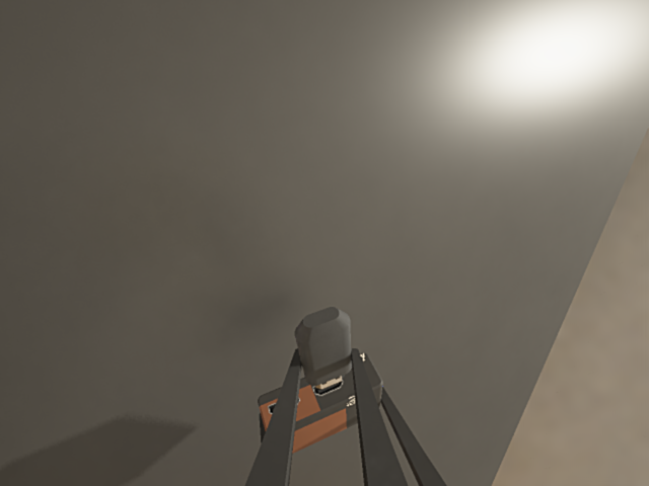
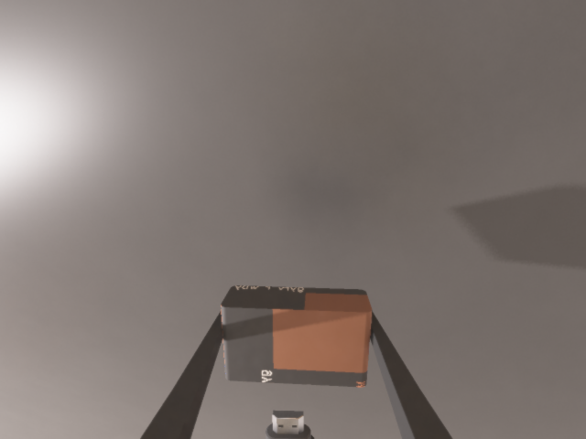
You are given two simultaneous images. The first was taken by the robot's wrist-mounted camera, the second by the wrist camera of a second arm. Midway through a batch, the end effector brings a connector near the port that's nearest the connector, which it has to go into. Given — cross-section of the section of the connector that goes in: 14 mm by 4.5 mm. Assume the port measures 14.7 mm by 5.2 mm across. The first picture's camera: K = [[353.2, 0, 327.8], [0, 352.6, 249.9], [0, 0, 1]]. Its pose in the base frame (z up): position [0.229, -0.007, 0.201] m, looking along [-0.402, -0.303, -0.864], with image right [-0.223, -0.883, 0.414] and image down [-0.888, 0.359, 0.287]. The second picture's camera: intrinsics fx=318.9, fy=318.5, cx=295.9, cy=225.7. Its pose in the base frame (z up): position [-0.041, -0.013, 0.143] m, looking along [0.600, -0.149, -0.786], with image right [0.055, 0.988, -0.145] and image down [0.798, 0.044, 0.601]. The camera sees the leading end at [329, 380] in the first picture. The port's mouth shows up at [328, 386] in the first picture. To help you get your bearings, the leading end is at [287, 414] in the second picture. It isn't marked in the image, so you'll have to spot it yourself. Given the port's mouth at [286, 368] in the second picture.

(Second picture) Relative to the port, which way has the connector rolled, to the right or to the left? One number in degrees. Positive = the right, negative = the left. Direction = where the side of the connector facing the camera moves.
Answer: 1

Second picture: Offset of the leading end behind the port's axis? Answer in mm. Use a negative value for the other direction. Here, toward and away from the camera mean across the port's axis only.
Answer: -6.2

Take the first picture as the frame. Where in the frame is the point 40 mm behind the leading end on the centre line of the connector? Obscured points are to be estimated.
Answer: [323, 332]

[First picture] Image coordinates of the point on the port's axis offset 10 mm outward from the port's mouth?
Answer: [327, 377]

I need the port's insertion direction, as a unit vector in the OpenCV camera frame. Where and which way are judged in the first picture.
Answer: [0.05, 0.71, 0.70]

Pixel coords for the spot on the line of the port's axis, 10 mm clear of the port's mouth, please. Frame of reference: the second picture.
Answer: [286, 387]

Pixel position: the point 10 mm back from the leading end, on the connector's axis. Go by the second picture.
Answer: [288, 432]

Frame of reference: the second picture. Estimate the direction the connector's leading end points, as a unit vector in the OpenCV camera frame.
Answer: [-0.01, -0.97, -0.25]

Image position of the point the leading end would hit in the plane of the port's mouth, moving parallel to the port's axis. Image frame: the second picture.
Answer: [287, 378]

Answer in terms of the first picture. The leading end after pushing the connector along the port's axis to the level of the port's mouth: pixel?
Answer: [331, 398]

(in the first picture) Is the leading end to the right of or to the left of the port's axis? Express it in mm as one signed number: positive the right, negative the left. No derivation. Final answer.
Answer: 0.8

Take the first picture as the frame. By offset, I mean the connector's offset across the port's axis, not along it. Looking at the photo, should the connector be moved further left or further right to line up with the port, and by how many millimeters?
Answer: Further left, 0.8 mm
